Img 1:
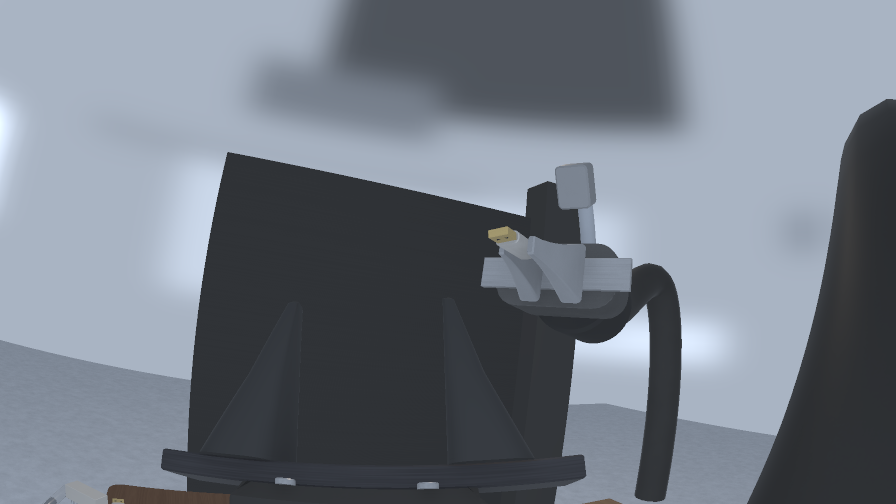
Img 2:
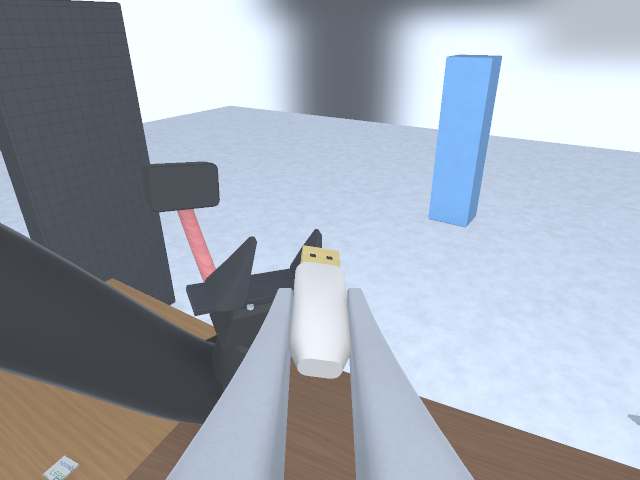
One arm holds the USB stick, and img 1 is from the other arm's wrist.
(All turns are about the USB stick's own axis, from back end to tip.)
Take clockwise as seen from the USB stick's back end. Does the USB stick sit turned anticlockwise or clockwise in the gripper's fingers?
clockwise
